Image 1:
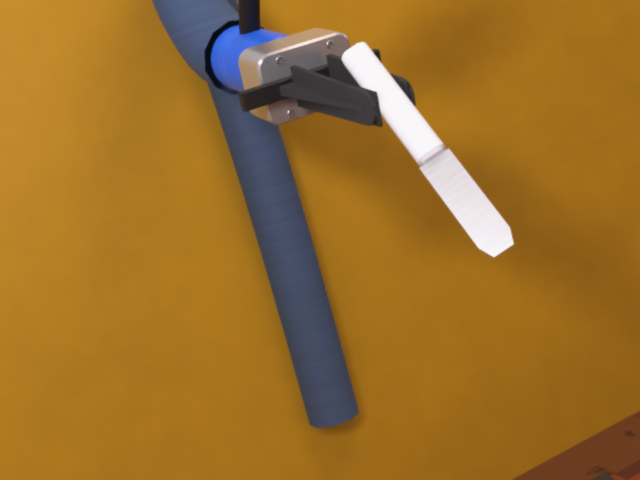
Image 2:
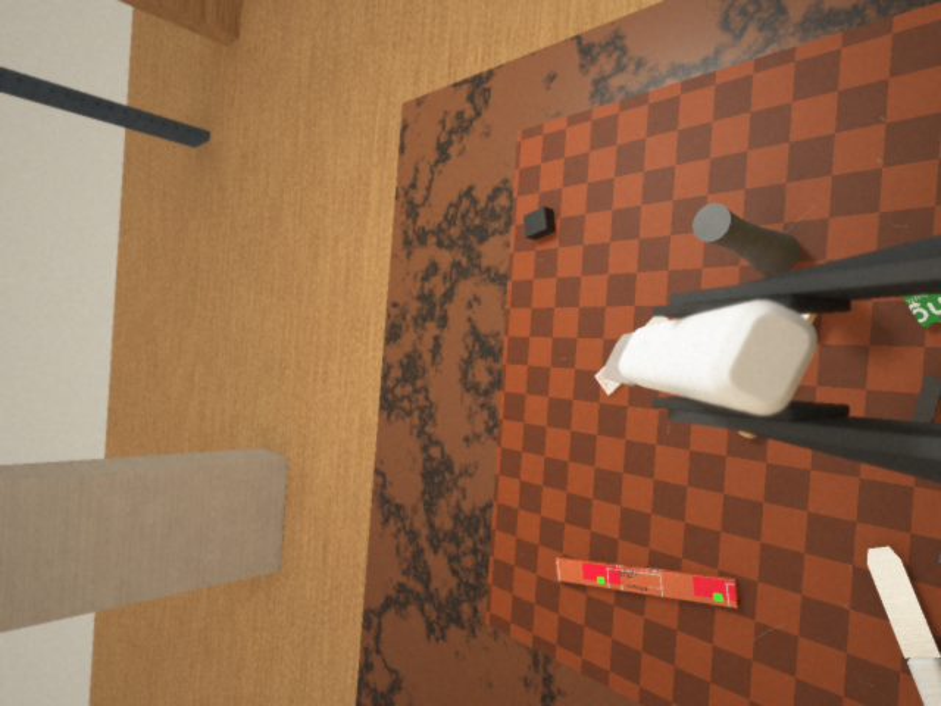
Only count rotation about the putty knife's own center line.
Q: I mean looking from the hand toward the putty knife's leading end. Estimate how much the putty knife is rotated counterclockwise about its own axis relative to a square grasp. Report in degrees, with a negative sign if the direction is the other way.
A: -25.7
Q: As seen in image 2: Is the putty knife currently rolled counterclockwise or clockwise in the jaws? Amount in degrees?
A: 25.7° clockwise
